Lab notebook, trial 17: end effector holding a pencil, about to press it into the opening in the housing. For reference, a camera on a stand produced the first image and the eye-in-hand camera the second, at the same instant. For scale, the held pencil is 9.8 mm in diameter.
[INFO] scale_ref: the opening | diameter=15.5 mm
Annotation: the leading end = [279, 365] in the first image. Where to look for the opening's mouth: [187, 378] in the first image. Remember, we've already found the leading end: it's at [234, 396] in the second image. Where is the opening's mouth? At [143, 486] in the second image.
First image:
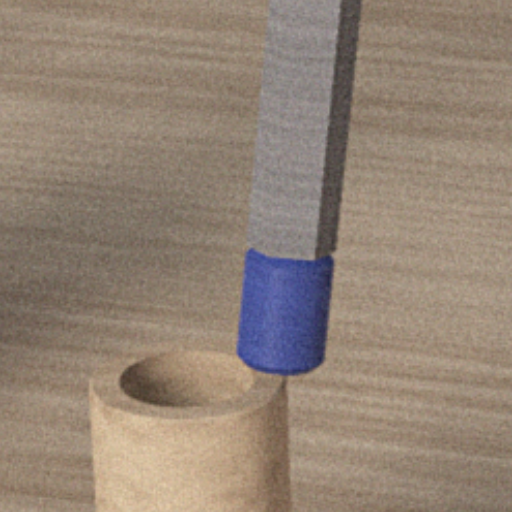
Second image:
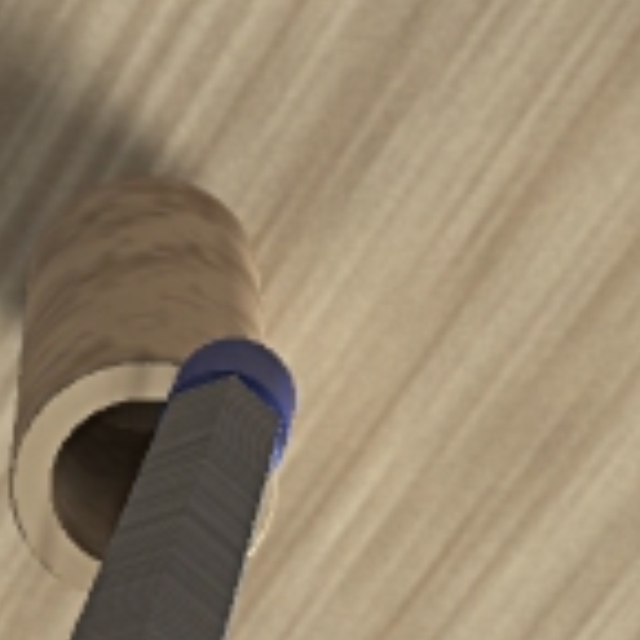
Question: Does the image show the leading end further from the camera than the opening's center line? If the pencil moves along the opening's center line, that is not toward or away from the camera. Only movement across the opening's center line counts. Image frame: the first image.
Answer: No
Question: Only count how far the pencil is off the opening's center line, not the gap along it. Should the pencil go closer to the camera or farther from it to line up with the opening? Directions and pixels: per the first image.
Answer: Farther
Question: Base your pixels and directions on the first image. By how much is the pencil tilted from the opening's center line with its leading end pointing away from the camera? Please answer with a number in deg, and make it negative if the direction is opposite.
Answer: -7.5
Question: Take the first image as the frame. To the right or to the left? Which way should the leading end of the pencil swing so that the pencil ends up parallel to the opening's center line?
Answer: Right
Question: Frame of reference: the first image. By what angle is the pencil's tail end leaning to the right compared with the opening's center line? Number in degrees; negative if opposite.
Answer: 7.4
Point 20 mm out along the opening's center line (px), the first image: [179, 213]
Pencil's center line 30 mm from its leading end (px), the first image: [305, 99]
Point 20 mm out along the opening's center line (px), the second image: [143, 591]
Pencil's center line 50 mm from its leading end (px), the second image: [172, 580]
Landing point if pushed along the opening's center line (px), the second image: [233, 378]
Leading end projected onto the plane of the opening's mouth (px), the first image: [280, 395]
